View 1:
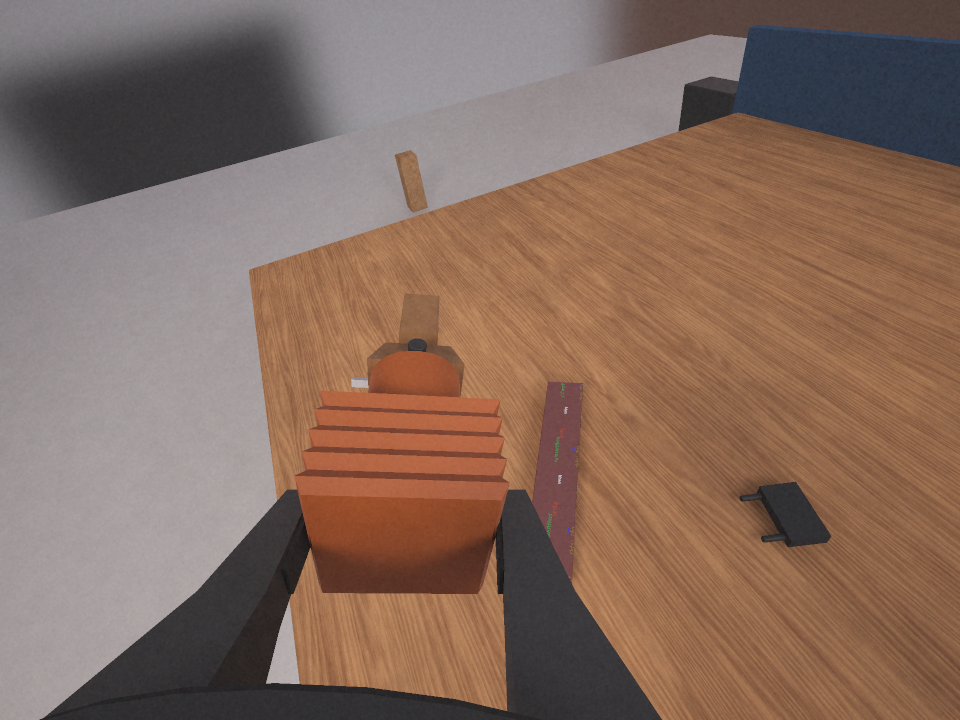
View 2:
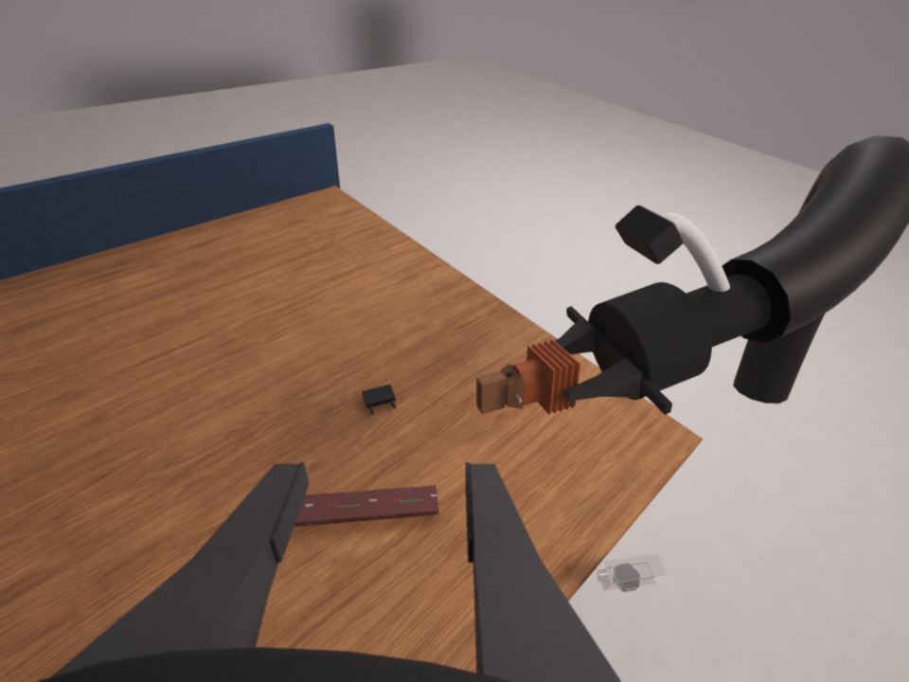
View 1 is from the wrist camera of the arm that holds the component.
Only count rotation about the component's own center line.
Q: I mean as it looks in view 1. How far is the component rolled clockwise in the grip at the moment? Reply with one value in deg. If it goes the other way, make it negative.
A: 6

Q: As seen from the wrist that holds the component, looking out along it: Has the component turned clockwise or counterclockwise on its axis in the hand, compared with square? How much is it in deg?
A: clockwise, 6°

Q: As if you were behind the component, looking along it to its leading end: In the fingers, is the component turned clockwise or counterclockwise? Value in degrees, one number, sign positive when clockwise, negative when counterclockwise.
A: 6

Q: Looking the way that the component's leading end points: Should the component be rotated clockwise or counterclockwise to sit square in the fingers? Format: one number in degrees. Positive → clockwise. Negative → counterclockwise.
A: -6
